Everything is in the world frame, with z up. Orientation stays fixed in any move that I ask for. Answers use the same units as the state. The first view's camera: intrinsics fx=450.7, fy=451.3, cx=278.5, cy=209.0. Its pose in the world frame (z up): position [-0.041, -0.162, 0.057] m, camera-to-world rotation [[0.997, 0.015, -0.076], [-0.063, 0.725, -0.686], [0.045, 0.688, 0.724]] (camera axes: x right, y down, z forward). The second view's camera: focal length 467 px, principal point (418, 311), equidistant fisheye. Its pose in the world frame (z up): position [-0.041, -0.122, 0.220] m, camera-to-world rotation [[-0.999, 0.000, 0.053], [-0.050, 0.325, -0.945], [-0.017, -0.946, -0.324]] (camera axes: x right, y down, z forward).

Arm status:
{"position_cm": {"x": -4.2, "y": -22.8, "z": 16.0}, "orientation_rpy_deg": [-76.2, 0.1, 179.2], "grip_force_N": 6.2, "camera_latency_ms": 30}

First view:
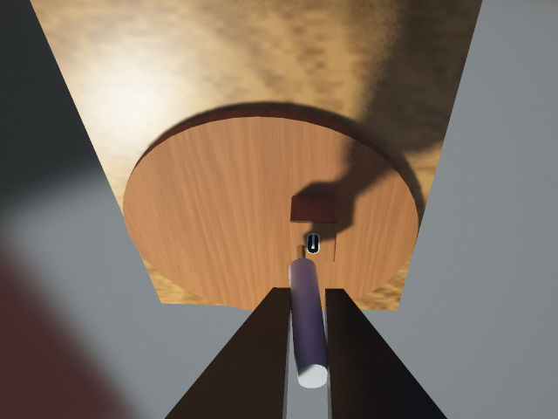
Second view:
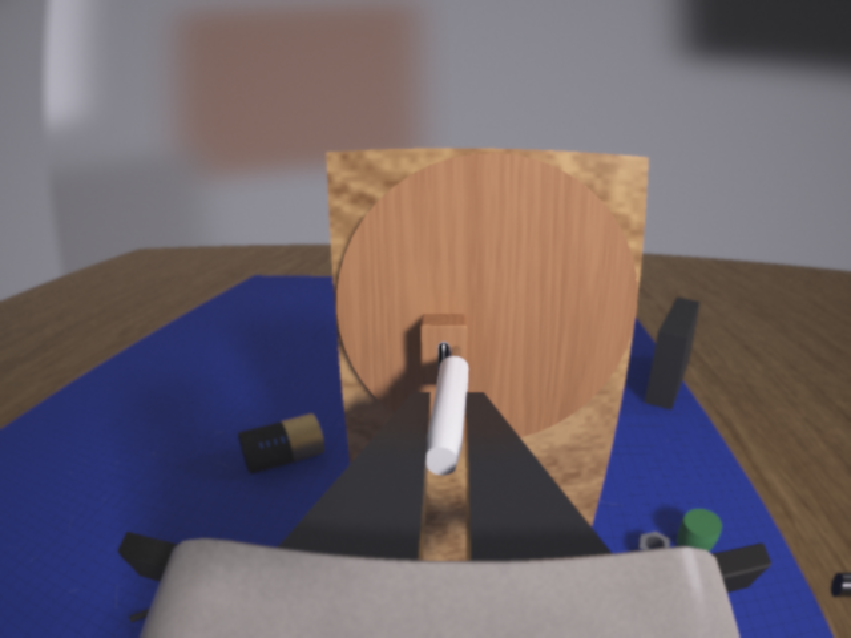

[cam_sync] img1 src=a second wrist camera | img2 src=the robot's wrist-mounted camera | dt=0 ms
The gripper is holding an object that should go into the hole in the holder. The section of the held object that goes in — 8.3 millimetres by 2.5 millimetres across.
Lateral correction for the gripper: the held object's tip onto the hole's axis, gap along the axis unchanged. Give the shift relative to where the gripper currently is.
{"x": 0.4, "y": 0.0, "z": -0.1}
